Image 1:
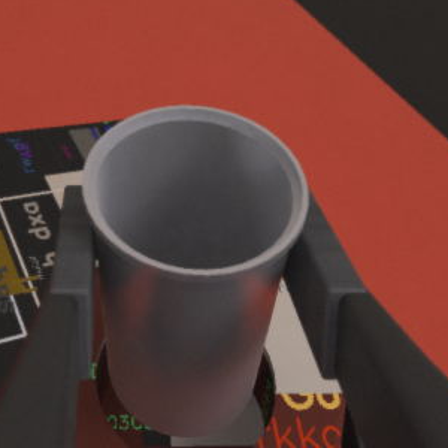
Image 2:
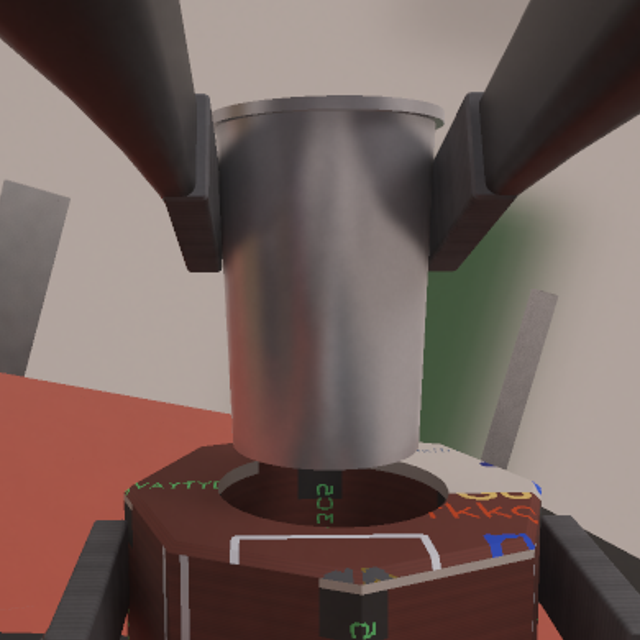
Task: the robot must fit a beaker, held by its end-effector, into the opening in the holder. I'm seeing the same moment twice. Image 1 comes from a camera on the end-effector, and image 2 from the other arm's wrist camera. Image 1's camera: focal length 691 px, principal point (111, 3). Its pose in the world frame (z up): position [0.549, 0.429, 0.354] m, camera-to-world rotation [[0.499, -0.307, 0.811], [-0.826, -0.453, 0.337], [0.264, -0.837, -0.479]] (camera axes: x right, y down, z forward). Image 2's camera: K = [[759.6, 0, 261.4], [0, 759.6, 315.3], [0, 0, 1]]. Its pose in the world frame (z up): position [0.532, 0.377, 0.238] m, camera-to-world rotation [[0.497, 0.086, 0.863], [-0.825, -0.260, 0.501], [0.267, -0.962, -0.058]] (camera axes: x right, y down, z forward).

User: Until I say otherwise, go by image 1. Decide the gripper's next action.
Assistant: It's lined up and straight, so push it straight in.

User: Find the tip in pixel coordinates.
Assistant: (181, 359)

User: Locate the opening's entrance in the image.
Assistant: (184, 372)

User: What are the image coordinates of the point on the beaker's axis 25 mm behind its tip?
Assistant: (185, 293)

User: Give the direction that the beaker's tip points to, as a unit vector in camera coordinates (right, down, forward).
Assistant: [0.01, 0.85, 0.53]

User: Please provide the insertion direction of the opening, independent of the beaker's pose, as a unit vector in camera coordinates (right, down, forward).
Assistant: [0.01, 0.85, 0.53]

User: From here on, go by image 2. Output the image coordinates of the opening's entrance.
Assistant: (331, 484)

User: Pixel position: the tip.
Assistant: (324, 442)

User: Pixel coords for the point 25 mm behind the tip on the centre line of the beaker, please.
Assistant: (324, 310)

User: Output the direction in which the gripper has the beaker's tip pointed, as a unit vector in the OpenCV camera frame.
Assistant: [0.01, 0.99, 0.10]

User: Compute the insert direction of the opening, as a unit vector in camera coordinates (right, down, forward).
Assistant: [0.01, 1.00, 0.10]

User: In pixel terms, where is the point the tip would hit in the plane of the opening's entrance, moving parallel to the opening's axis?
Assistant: (324, 488)

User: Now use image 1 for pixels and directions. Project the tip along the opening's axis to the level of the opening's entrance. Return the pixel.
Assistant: (179, 381)

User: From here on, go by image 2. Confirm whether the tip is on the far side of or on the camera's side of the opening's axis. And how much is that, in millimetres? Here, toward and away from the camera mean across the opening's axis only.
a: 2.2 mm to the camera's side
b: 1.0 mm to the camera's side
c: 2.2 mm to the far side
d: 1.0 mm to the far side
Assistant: a

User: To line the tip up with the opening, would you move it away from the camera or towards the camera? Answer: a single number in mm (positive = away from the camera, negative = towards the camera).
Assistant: 2.2
